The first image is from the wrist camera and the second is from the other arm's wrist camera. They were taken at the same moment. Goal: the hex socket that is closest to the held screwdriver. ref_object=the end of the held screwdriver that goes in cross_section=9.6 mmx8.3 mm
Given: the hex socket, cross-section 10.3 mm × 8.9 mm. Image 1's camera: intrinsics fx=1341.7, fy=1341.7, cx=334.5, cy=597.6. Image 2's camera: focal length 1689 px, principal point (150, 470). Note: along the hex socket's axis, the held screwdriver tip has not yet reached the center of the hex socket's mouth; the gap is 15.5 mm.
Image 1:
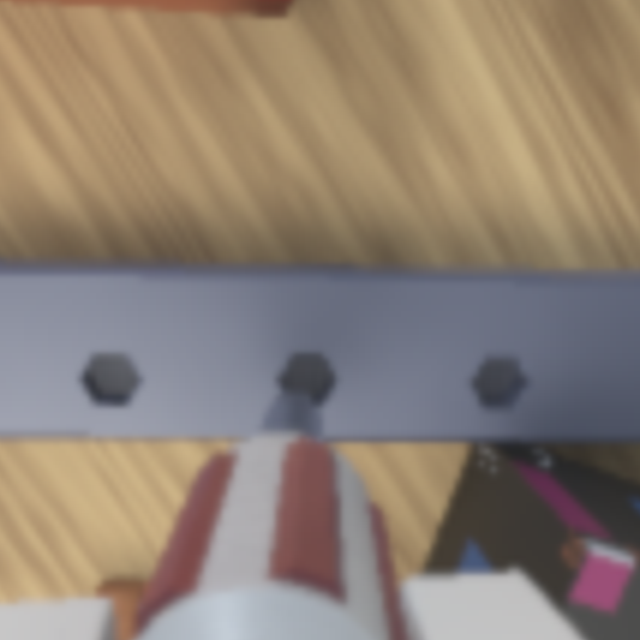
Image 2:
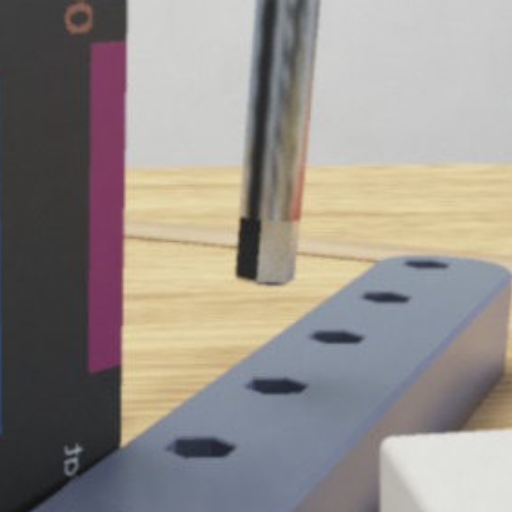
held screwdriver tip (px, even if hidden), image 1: (293, 417)
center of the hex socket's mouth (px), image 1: (307, 381)
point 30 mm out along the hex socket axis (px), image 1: (318, 412)
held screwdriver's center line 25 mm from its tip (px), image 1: (290, 445)
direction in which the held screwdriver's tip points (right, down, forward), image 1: [-0.01, -0.29, 0.96]
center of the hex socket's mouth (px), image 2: (275, 385)
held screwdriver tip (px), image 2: (264, 281)
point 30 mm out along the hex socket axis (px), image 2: (284, 192)
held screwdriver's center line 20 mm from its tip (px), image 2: (275, 150)
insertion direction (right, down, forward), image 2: [-0.02, 0.95, 0.32]
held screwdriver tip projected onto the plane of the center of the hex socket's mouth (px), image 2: (260, 377)
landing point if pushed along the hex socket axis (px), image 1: (289, 401)

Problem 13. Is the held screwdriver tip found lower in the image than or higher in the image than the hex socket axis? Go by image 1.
lower

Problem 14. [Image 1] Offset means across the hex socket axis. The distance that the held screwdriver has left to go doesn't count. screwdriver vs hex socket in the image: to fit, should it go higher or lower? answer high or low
high

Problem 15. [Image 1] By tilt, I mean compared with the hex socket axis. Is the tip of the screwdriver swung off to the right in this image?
Yes.

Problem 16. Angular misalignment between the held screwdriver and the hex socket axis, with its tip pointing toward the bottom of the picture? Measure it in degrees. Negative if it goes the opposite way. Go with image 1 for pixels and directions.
1.3

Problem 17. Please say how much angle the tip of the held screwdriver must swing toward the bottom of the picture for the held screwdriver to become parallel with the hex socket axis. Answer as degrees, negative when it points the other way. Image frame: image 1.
-1.3
